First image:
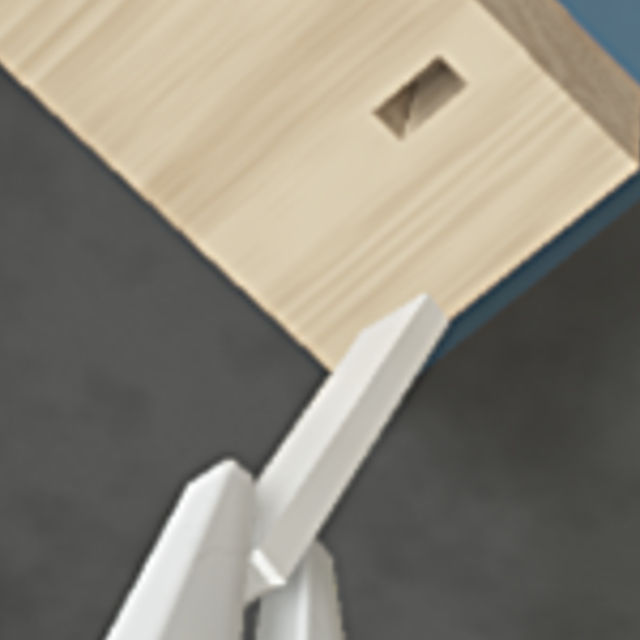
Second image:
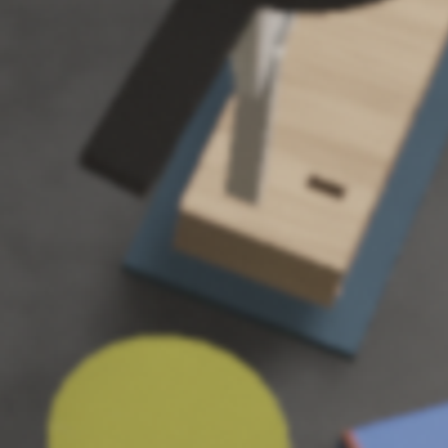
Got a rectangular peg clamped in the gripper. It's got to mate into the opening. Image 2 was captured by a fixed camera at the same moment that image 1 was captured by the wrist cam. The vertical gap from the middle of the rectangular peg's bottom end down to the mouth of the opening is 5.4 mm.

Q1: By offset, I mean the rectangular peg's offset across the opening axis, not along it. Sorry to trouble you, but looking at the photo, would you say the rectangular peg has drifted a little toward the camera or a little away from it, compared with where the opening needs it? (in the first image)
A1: away

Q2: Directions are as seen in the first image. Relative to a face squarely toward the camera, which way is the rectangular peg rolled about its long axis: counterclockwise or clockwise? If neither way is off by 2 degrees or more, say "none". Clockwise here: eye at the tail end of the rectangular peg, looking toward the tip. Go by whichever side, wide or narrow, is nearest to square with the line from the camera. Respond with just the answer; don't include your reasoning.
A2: clockwise

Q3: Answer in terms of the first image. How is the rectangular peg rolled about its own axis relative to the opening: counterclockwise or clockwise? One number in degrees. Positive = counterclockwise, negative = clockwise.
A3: -6.0

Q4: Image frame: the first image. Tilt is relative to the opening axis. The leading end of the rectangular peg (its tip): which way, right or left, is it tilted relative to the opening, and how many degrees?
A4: Right, 10.4°
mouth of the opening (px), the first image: (420, 98)
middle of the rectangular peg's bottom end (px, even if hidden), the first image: (407, 323)
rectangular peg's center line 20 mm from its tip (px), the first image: (331, 438)
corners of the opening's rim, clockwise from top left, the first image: (371, 112), (439, 53), (470, 84), (402, 141)
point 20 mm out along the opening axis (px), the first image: (391, 208)
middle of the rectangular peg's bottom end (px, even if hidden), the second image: (243, 198)
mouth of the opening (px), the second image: (325, 187)
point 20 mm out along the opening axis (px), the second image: (341, 131)
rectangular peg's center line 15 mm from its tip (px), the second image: (250, 144)
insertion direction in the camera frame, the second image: [0.06, 0.55, 0.83]
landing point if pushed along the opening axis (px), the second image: (240, 212)
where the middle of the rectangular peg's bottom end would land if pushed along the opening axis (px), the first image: (414, 292)
